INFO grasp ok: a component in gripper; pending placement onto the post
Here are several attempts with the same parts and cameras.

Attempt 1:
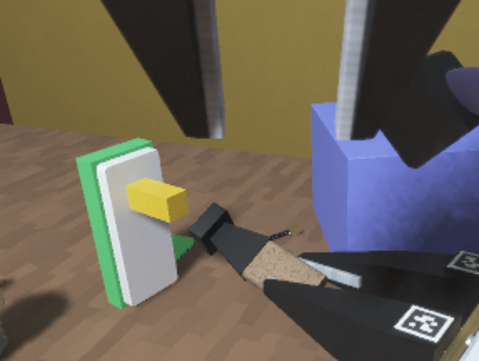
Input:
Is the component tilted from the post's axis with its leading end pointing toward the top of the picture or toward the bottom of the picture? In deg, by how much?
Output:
up, 13.1 degrees
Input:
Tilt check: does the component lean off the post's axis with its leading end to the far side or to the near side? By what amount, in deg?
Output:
near side, 8.6 degrees
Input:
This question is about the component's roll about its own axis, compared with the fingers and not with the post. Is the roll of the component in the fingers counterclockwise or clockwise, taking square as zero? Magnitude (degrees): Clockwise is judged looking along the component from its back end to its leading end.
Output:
counterclockwise, 31.2 degrees
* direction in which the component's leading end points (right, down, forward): [-0.79, -0.48, 0.39]

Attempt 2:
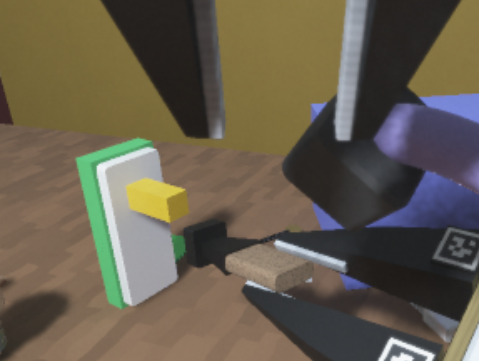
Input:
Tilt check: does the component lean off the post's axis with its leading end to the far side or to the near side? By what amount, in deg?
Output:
far side, 11.4 degrees
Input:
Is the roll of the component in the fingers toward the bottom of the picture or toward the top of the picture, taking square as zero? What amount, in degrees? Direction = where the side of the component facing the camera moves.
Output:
up, 31.6 degrees
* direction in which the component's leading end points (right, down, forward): [-0.70, -0.20, 0.68]

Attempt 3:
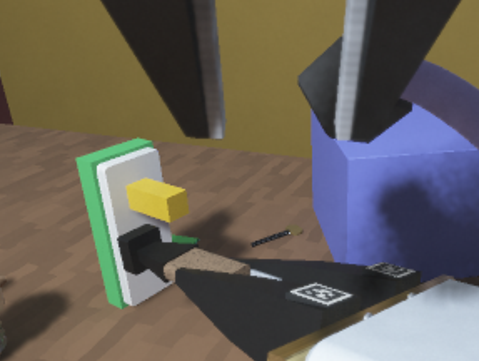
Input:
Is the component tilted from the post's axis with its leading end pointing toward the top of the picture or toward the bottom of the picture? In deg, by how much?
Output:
down, 1.8 degrees
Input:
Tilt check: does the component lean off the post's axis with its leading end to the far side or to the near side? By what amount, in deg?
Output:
far side, 2.3 degrees
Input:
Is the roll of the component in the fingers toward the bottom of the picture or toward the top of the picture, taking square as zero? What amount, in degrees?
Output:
down, 17.4 degrees
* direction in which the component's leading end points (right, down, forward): [-0.81, -0.20, 0.55]

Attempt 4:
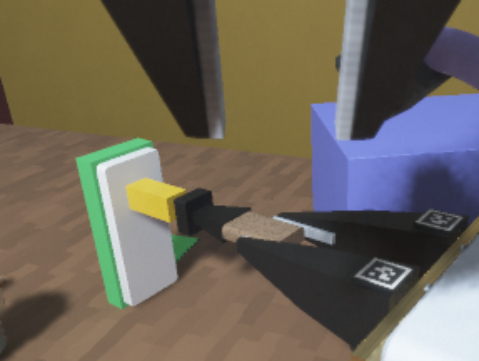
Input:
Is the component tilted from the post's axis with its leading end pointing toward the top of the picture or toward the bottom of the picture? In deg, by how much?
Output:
0.0 degrees
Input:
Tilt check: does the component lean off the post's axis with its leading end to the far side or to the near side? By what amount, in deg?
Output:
0.0 degrees
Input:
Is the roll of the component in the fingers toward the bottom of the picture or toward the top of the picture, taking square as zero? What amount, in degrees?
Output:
0.0 degrees
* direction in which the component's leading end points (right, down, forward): [-0.82, -0.24, 0.52]

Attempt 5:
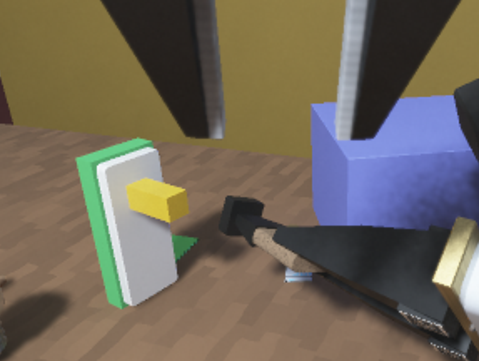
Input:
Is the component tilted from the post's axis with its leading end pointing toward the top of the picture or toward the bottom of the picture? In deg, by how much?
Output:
up, 9.8 degrees
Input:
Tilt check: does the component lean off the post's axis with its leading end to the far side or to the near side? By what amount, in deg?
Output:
far side, 16.2 degrees
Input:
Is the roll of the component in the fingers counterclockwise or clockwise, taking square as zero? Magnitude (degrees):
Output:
counterclockwise, 27.9 degrees
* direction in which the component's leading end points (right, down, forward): [-0.59, -0.34, 0.73]

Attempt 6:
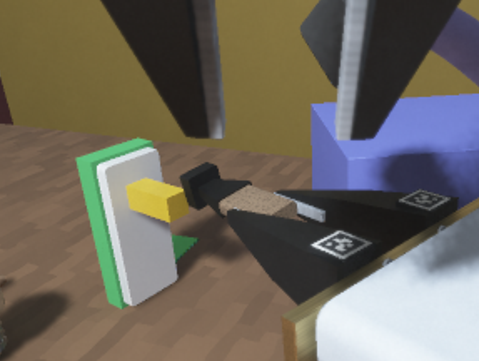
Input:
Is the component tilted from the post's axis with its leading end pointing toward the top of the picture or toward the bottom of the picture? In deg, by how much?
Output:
up, 4.2 degrees
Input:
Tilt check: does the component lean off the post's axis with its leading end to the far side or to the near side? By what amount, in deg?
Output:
far side, 9.2 degrees
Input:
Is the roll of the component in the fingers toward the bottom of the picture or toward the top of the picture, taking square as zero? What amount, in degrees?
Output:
down, 9.4 degrees
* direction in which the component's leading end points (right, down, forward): [-0.70, -0.28, 0.65]

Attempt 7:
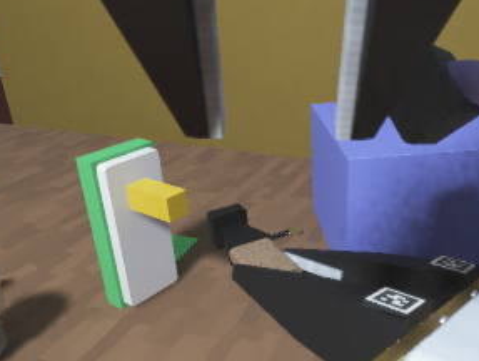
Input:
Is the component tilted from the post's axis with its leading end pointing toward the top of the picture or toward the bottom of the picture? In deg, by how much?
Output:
up, 14.5 degrees
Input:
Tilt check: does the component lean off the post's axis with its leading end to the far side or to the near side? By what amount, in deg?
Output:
far side, 22.3 degrees
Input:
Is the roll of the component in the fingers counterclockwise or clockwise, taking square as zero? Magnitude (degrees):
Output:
counterclockwise, 17.5 degrees
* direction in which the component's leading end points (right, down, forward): [-0.48, -0.39, 0.79]
